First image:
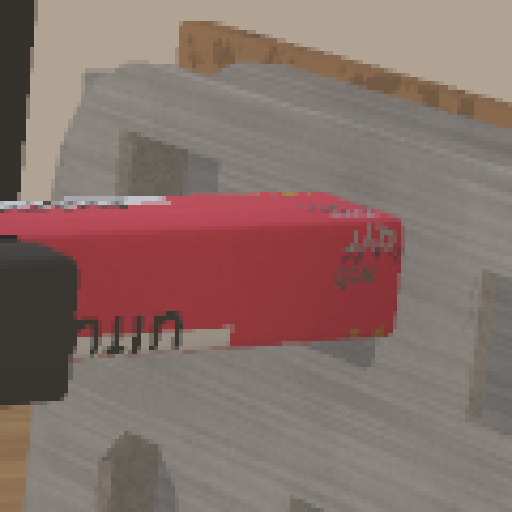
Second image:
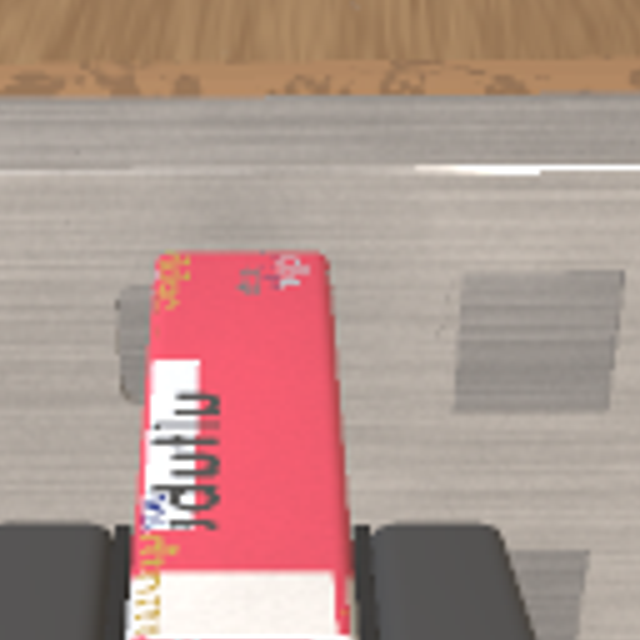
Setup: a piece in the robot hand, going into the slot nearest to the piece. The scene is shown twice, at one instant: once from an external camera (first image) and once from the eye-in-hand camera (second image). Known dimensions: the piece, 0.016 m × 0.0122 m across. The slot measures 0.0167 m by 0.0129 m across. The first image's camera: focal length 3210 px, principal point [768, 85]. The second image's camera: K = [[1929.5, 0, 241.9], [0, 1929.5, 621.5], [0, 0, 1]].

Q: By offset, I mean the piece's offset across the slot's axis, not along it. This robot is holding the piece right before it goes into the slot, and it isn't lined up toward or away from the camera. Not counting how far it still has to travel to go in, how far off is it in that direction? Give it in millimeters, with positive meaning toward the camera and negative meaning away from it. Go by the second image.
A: +3.9 mm

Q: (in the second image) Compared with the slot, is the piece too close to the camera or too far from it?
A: Too close

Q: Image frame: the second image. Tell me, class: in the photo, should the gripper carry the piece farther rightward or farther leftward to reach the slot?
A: It should carry it farther leftward.

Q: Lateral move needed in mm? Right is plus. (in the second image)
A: -3.3 mm
